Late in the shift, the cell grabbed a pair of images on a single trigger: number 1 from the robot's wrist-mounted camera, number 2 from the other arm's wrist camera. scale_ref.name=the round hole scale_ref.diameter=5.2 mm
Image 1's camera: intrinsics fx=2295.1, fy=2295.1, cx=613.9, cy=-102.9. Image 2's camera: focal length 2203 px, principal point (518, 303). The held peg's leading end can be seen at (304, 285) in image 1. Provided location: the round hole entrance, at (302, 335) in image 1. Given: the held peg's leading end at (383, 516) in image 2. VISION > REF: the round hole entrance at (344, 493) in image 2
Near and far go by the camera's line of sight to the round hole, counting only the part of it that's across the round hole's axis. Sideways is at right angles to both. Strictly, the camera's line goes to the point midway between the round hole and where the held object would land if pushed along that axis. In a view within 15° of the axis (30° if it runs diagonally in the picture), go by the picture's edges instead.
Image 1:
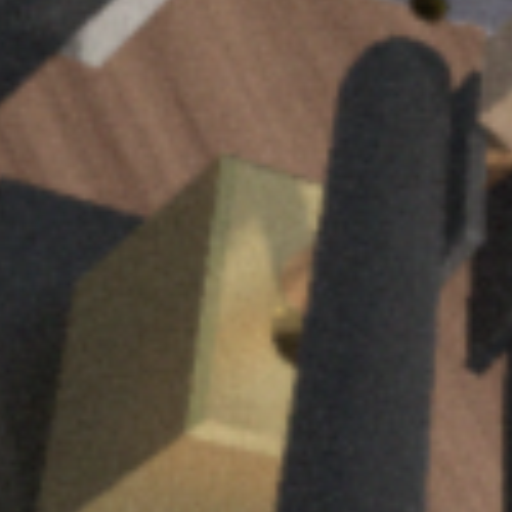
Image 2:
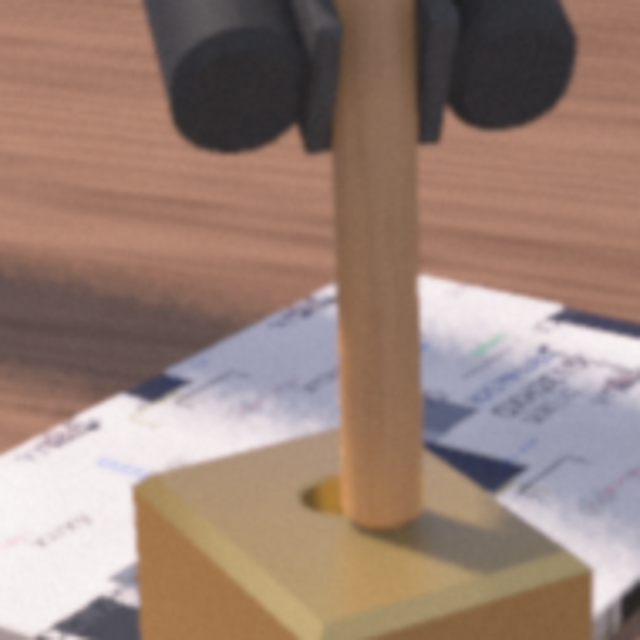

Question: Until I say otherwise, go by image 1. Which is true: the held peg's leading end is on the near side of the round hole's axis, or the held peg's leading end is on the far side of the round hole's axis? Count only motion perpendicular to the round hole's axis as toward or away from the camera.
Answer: far side
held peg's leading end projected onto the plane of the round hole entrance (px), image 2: (383, 518)
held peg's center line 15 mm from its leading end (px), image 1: (395, 216)
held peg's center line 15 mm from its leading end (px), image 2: (377, 276)
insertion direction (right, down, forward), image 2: [0.00, 0.93, 0.36]
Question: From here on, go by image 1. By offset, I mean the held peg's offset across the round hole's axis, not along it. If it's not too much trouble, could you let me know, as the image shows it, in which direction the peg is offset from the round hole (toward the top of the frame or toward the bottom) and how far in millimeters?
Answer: Toward the top of the frame, 3.1 mm
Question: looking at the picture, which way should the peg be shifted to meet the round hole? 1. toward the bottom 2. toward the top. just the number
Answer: 1
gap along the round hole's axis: 0.2 mm
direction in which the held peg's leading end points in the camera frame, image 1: [-0.56, 0.47, 0.69]
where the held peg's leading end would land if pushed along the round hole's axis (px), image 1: (303, 286)
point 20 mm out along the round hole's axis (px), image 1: (427, 243)
